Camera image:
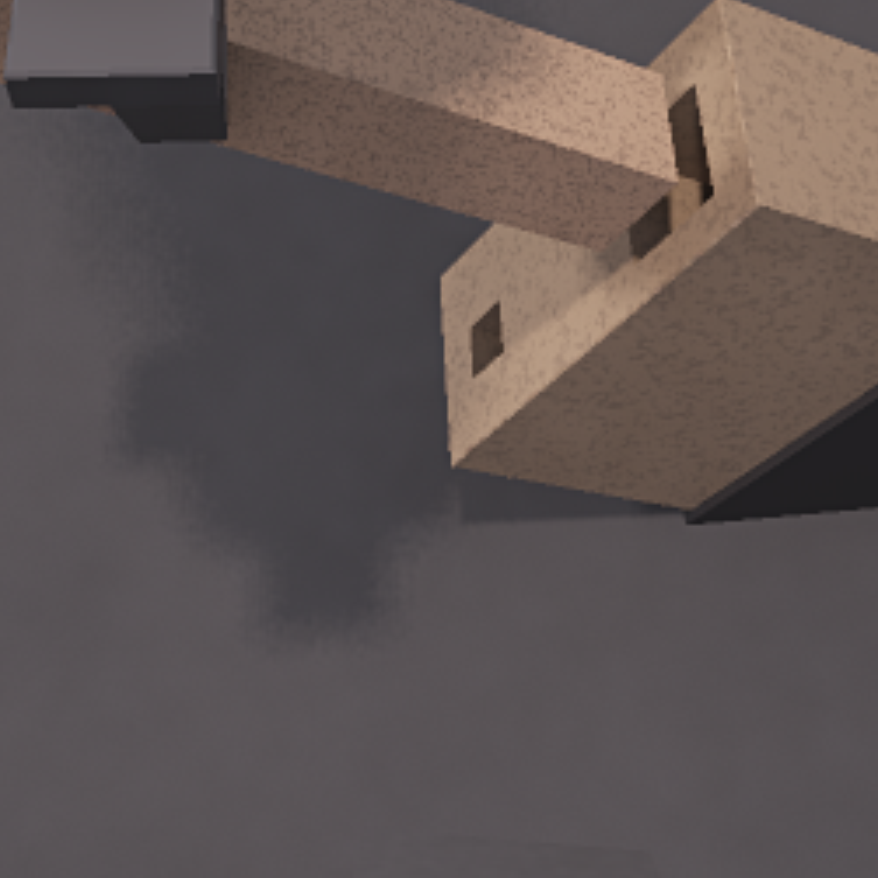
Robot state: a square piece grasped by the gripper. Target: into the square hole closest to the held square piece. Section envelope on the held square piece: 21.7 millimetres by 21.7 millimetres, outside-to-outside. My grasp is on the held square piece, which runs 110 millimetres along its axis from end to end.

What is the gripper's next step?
It's lined up and straight, so guide it straight in.
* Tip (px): (631, 164)
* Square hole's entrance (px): (663, 175)
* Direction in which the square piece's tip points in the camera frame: [0.84, 0.24, 0.49]
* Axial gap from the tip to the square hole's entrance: 6.4 mm
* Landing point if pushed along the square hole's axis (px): (663, 173)
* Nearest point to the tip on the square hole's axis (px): (632, 165)
